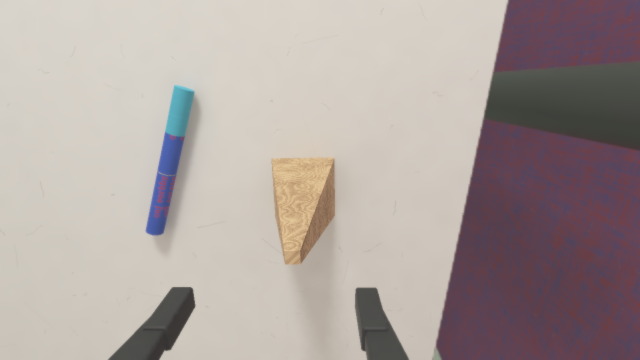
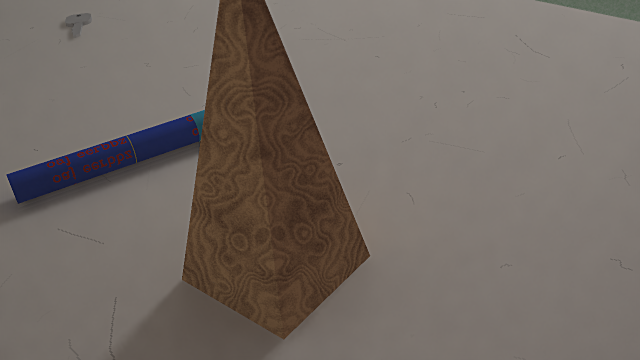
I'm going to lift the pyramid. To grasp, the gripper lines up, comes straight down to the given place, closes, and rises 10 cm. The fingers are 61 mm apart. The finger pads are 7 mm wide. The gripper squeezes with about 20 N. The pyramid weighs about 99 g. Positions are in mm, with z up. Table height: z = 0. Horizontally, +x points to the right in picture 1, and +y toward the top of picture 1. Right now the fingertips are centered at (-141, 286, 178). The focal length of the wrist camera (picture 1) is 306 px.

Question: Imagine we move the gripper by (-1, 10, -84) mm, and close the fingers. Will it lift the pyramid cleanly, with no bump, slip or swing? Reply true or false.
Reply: false

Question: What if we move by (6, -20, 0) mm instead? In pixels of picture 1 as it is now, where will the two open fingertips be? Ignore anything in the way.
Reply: (214, 338) and (367, 339)

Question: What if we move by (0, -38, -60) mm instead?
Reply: (241, 284) and (342, 284)

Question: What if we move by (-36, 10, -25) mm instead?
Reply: (135, 240) and (270, 240)

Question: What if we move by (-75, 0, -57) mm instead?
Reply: (100, 229) and (209, 230)

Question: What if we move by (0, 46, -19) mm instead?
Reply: (200, 167) and (353, 168)

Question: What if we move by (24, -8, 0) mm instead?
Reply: (258, 314) and (415, 314)

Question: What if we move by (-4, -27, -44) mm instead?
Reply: (224, 285) and (336, 285)
